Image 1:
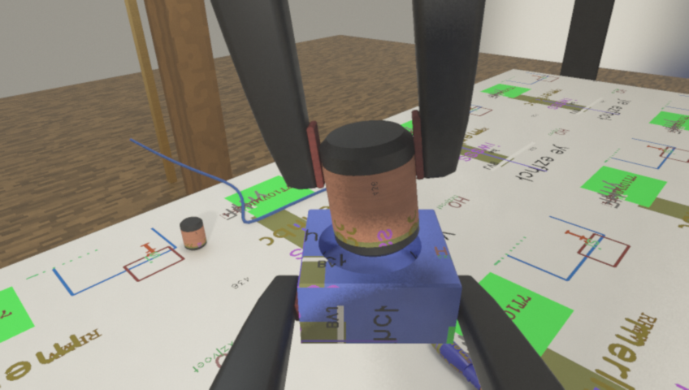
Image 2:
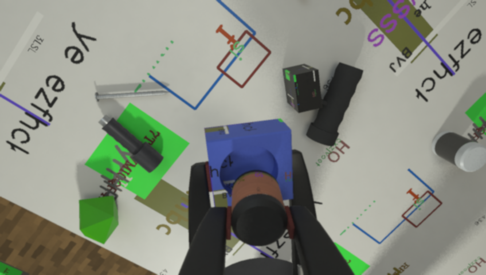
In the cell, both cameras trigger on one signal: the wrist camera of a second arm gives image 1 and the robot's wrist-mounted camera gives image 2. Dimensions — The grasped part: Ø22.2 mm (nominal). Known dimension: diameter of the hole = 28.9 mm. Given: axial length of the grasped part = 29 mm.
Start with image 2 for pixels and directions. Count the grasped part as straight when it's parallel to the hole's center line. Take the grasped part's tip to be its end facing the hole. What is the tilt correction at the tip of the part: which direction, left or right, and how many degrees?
Left, 7°
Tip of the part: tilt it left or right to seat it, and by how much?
Left by 7°
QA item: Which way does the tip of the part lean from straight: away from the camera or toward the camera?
The tip leans 3° away from the camera.
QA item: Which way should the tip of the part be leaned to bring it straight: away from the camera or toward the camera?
The tip should be leaned 3° toward the camera.
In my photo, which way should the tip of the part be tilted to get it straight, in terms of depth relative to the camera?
Toward the camera
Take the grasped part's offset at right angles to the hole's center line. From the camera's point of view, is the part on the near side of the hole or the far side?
The far side.
